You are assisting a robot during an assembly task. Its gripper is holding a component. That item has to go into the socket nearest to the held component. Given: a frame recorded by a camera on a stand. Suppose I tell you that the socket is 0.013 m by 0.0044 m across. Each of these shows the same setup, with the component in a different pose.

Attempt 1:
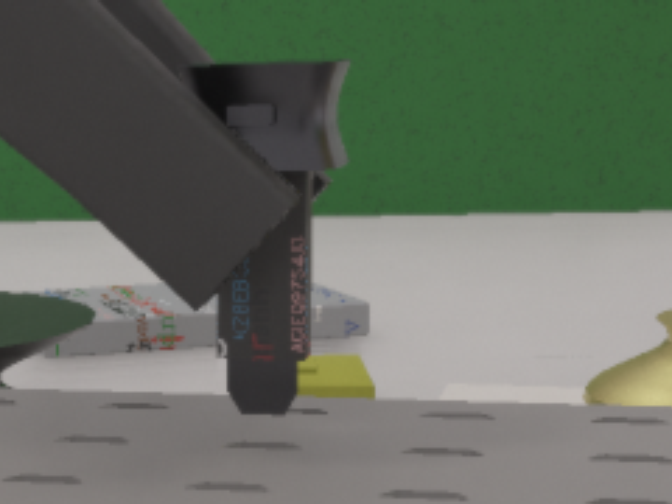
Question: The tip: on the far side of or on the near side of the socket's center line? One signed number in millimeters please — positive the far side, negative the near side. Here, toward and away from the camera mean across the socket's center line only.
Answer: 0
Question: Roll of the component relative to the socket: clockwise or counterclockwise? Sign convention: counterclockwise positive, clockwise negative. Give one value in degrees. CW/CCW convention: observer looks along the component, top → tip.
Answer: 0
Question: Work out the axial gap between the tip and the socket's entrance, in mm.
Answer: 5 mm

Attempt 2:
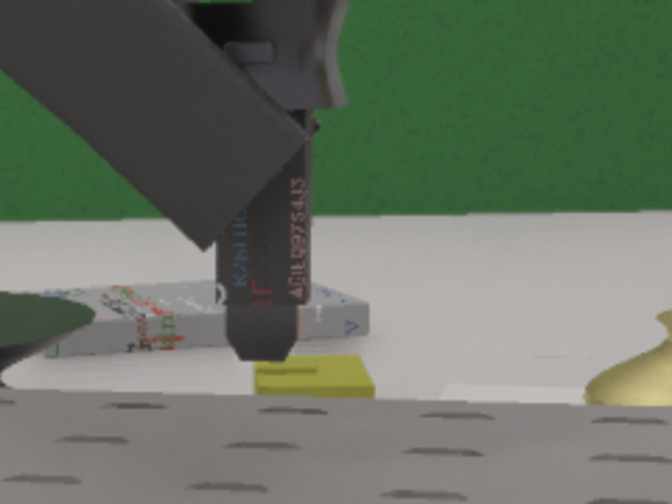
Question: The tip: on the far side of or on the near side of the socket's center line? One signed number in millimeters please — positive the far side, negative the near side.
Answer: 0
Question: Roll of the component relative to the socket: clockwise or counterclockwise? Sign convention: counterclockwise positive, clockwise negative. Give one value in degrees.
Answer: 0
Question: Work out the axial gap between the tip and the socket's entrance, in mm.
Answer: 14 mm

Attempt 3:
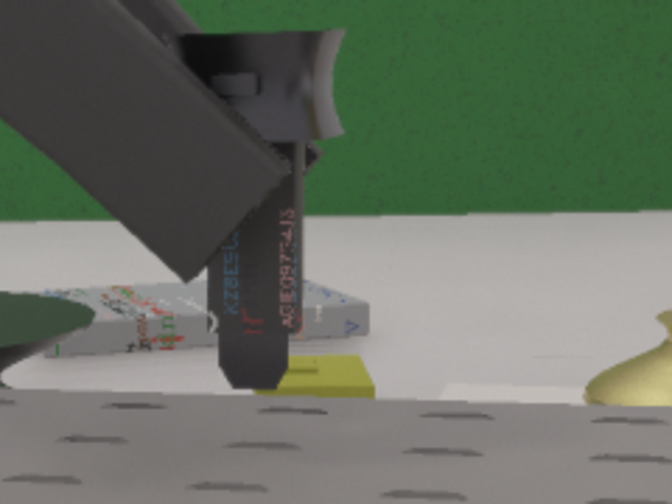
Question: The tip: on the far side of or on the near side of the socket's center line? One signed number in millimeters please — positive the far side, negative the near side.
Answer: -1
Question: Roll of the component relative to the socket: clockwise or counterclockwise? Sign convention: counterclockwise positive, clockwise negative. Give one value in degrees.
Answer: -5
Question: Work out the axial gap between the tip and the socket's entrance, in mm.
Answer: 10 mm

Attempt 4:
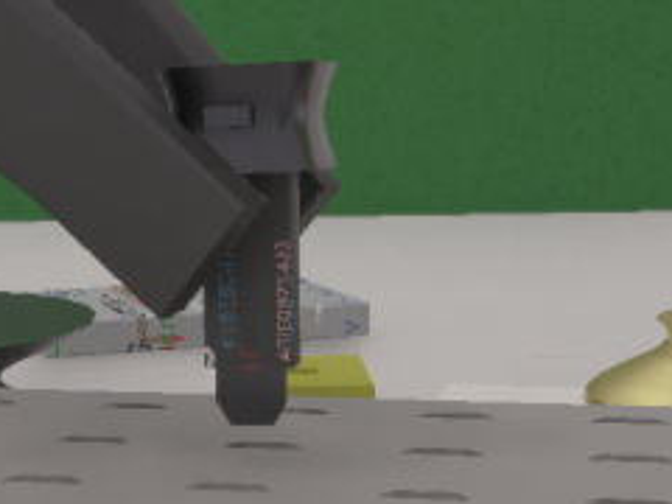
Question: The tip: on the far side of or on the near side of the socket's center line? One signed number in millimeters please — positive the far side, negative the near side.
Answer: -7
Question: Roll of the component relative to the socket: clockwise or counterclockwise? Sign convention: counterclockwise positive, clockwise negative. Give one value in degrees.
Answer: -4
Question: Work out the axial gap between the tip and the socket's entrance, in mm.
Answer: 5 mm

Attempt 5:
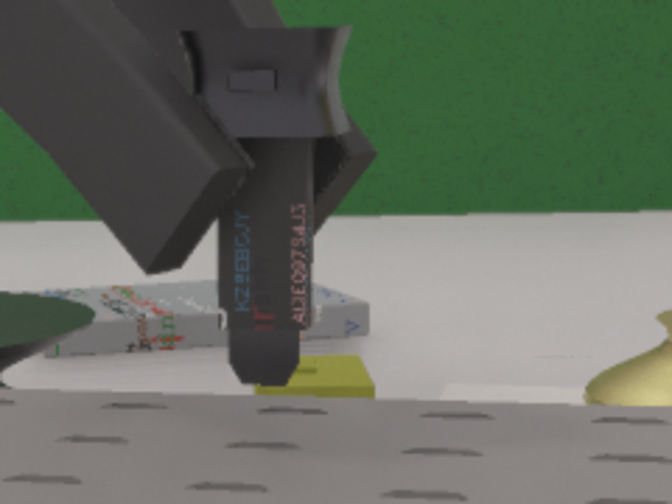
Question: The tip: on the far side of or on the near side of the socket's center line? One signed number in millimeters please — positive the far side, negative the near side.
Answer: -1
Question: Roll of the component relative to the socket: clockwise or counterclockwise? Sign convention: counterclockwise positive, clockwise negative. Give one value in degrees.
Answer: 0
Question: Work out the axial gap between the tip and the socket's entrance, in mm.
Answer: 10 mm

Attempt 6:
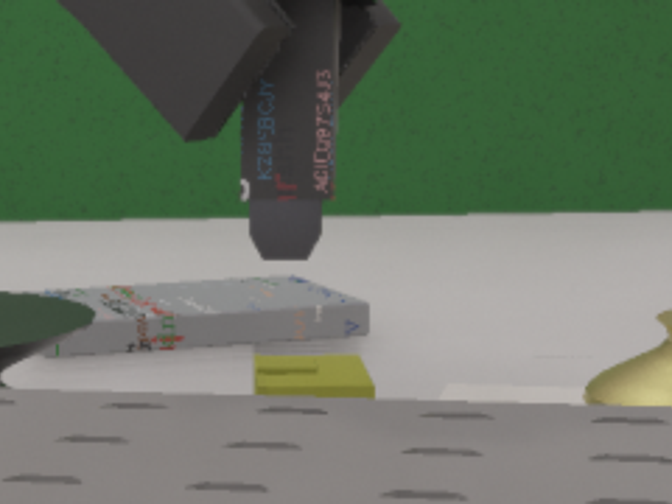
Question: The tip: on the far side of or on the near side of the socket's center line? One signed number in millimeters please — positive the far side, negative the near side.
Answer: 4
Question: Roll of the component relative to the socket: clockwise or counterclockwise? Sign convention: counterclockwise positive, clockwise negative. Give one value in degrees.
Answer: -1
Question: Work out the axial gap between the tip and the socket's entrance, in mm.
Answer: 29 mm

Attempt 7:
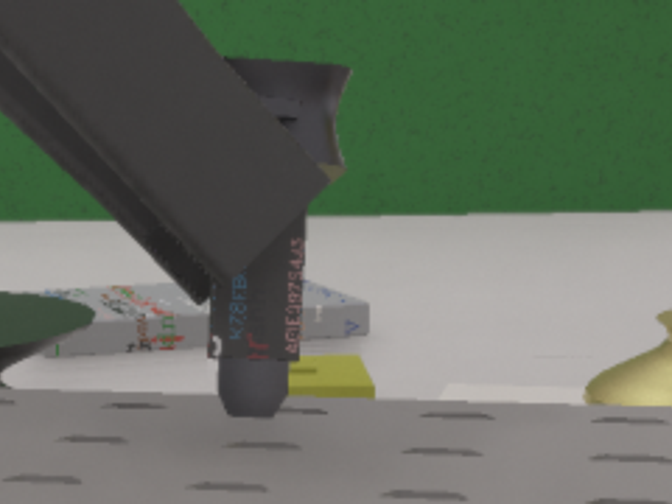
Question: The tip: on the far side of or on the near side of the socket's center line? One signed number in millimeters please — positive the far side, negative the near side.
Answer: 0
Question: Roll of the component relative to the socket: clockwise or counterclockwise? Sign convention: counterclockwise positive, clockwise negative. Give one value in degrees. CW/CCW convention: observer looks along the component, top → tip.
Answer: 20
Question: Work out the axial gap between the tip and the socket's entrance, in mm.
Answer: 5 mm

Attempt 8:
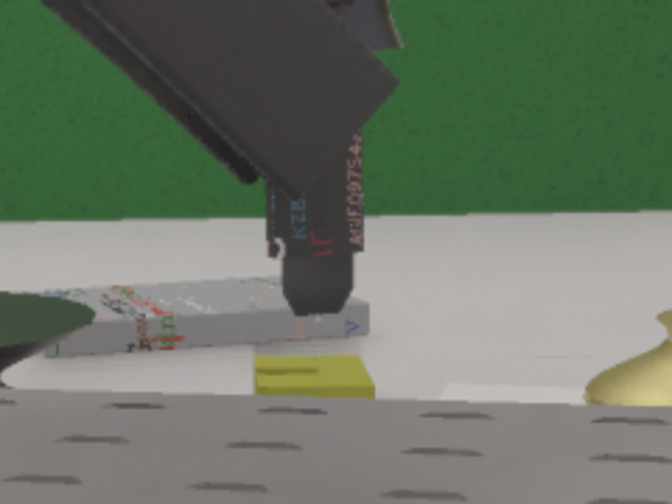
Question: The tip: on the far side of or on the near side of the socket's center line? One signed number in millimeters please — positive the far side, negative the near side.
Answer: -1
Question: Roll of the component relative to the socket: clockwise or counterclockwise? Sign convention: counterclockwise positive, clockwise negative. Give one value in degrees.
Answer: 24
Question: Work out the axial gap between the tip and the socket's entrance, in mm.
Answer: 21 mm
